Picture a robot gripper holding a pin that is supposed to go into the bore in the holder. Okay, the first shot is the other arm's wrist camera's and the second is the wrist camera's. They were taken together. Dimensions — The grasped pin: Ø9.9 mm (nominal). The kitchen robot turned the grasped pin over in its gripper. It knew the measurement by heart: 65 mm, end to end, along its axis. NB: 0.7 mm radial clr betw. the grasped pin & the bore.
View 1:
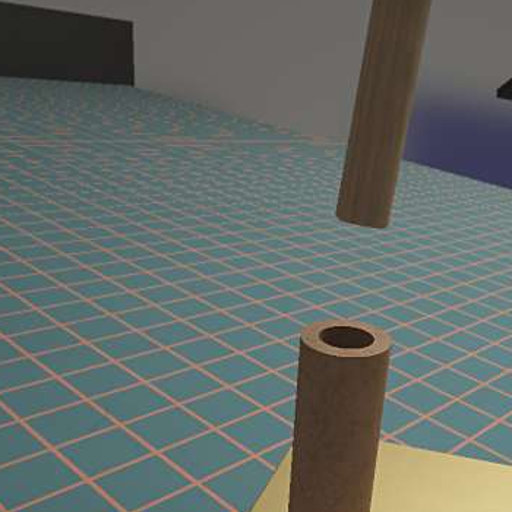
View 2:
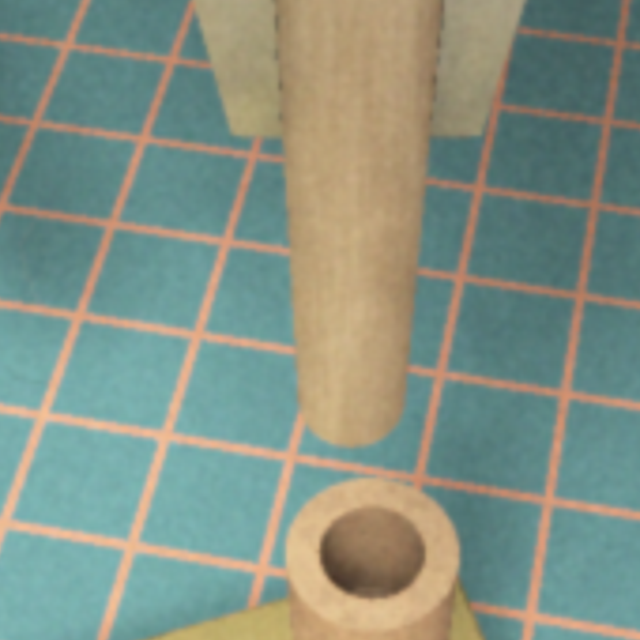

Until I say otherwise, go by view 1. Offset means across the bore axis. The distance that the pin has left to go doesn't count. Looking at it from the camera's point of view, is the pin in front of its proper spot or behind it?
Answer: front
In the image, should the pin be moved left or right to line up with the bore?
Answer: Left
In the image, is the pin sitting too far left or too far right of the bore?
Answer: Right
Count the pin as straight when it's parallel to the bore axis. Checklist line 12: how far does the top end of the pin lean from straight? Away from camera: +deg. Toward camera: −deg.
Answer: 9°
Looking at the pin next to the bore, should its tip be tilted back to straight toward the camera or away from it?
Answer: Its tip should be tilted back away from the camera.
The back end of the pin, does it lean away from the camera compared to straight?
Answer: Yes
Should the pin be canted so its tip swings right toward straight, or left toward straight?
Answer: Right
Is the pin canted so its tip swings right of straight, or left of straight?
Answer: Left
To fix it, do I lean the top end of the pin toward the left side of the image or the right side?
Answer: Left side
